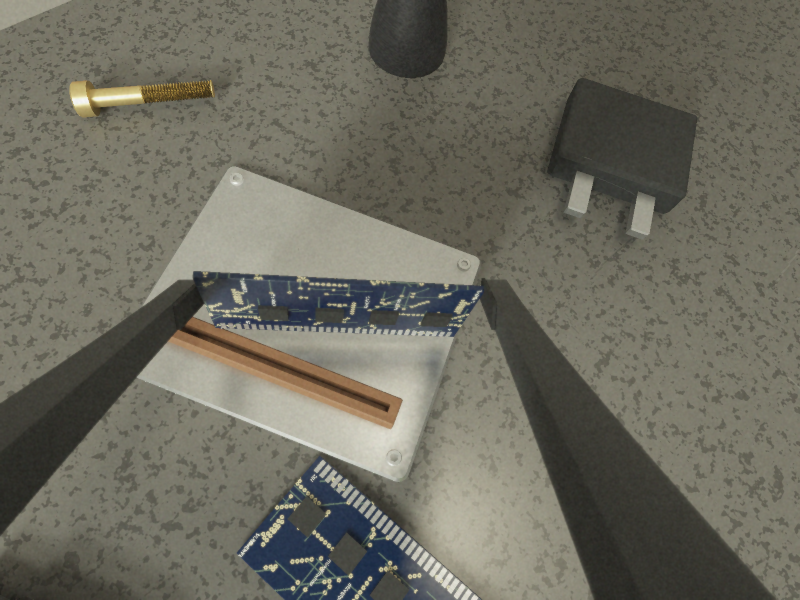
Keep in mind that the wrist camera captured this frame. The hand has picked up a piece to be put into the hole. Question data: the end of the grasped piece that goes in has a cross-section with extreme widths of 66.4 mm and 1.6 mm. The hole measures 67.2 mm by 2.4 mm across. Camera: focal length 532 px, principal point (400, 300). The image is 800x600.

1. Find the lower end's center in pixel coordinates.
(338, 330)

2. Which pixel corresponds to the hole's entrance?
(276, 363)

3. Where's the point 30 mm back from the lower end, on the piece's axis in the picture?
(343, 283)

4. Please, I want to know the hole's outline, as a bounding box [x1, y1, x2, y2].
[165, 317, 388, 411]

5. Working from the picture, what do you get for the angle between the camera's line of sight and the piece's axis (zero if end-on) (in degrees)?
21°

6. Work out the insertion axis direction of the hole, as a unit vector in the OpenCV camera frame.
[-0.10, 0.38, 0.92]

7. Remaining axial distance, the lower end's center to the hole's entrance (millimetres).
2.8 mm

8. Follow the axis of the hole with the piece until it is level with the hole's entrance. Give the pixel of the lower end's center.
(338, 333)

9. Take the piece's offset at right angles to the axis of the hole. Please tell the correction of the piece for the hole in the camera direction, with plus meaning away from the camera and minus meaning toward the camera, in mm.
-4.7 mm

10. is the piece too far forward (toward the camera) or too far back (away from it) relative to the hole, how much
too far back, 4.7 mm

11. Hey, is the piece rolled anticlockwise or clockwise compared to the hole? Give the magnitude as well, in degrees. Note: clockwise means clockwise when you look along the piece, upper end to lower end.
anticlockwise, 21°

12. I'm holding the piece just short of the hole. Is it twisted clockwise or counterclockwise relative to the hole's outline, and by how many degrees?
Counterclockwise, 21 degrees.

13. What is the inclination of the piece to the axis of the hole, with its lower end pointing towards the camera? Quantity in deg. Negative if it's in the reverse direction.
1

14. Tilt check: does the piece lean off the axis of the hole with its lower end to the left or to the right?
left

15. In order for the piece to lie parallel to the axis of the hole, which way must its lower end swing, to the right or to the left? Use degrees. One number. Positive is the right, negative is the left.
3

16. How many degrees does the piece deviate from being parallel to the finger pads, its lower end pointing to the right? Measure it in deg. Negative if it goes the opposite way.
-8
